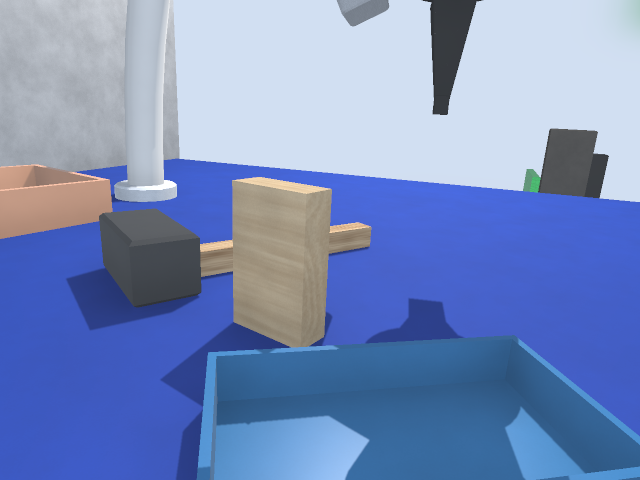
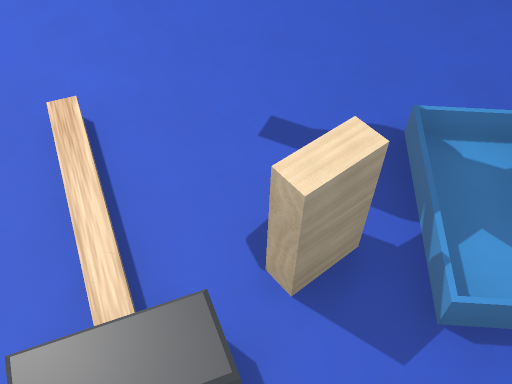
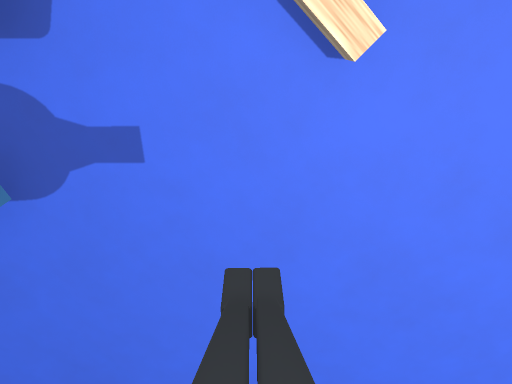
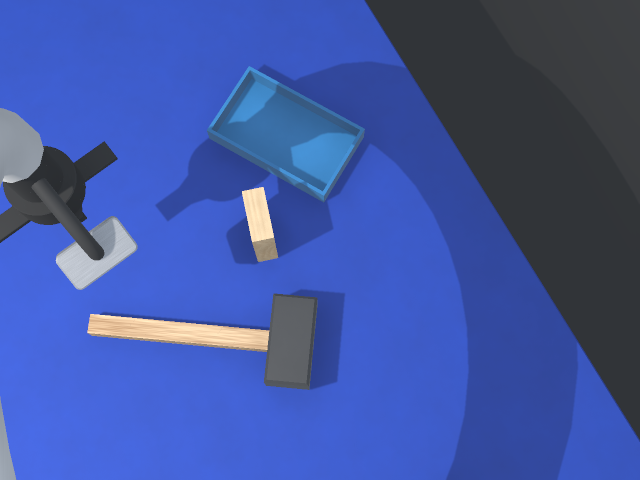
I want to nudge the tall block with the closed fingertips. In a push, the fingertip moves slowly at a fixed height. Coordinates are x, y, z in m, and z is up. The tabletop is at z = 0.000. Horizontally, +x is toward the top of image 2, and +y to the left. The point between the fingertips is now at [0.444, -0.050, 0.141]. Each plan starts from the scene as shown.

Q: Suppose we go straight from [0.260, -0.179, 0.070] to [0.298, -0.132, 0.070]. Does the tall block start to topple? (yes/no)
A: yes

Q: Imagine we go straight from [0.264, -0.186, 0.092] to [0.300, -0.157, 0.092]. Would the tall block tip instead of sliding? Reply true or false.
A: true
